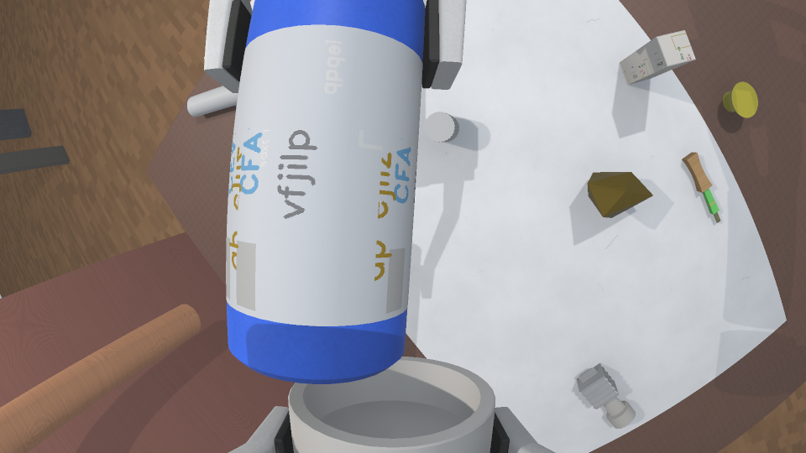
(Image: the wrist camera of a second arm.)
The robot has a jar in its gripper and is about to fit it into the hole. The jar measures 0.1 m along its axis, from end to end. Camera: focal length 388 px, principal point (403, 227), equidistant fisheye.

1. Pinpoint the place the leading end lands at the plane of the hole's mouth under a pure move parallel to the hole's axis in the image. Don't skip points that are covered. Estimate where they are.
(318, 394)

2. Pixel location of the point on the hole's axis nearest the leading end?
(391, 346)

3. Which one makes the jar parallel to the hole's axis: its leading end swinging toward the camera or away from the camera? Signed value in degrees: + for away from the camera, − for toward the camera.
-1.1

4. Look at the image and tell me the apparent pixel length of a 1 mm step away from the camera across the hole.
1.7

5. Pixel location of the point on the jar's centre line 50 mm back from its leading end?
(325, 143)

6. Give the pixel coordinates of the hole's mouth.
(391, 391)

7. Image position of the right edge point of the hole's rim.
(476, 385)

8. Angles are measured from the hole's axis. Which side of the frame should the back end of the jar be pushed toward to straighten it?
Left

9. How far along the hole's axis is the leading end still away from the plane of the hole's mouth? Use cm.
1.28 cm

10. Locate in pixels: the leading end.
(316, 349)

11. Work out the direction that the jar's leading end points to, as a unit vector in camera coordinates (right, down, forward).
[-0.06, 1.00, 0.05]

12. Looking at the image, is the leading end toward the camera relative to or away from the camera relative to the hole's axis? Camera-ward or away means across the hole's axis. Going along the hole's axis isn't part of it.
toward

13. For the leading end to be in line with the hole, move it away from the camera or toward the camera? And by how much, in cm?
away, 0.16 cm

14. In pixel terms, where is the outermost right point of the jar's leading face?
(395, 352)
